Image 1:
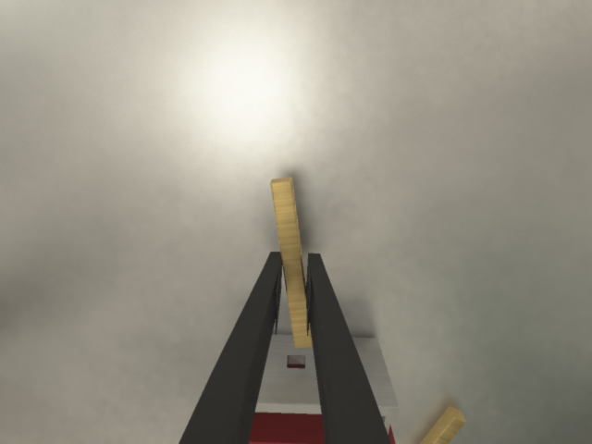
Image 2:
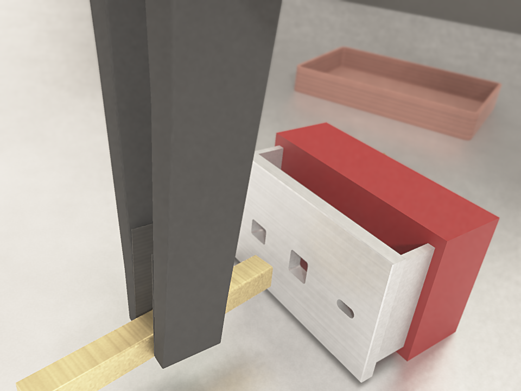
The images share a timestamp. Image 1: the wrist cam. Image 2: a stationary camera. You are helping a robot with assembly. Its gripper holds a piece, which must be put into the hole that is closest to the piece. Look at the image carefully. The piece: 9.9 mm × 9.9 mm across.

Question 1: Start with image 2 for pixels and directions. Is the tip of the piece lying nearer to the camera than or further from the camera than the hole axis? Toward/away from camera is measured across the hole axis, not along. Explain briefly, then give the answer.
Image 2: tip at (262, 270), hole at (297, 266)
Image 1: tip at (303, 341), hole at (296, 361)
Let g be the gap along the axis, d the offset away from image 2's camera, and s the offset downward in image 2
s ≈ -3.4 mm
In image 2 it looks 13.0 mm out along the axis: 0.83 g + 0.55 d + 0.01 s = 13.0
In image 1 it looks 3.3 mm across the axis (right is positive): 0.67 d - 0.74 s = 3.3
Solving: g = 14.9 mm, d = 1.2 mm
=> further
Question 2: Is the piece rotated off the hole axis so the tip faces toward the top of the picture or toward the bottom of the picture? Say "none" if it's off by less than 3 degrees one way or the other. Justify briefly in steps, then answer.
Tip at (262, 270)
50 mm back along its center line: (150, 334)
If it were straight, that would be at (138, 318)
The difference has a component of 19.4 px toward the bottom of the picture
At about 3.15 px/mm, that's 19.4 / 3.15 = 6.2 mm
Its rear end leans asin(6.2 / 50) = 7° that way, so its tip points toward the top of the picture
=> up
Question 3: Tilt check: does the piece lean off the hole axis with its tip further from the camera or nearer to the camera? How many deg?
further, 6 degrees
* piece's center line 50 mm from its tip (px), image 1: (292, 258)
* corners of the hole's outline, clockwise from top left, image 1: (287, 354), (305, 355), (305, 368), (286, 367)
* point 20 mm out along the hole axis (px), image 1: (297, 331)
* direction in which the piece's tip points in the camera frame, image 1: [0.11, 0.94, 0.33]
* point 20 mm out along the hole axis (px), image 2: (256, 283)
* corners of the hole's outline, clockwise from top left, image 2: (291, 248), (308, 263), (304, 285), (288, 269)
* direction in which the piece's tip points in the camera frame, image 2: [0.71, -0.31, 0.63]
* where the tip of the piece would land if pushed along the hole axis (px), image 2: (293, 259)
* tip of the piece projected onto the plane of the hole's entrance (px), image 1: (302, 363)
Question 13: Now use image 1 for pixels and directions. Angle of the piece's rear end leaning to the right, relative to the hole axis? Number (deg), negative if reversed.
-9
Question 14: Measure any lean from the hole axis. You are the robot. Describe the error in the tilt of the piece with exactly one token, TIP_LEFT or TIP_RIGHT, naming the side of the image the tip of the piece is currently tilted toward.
TIP_RIGHT
